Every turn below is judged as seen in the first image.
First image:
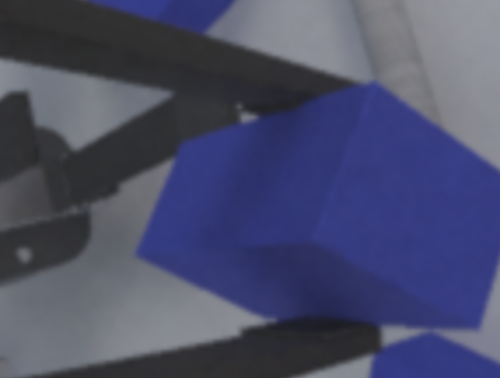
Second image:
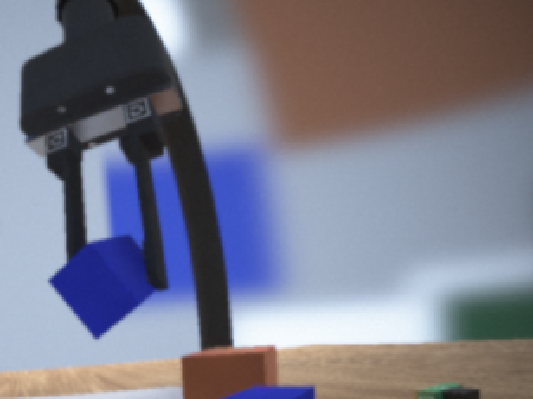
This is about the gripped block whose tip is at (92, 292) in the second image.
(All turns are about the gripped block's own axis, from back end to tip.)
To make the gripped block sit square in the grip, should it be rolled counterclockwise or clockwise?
counterclockwise

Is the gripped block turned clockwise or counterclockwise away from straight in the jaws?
clockwise
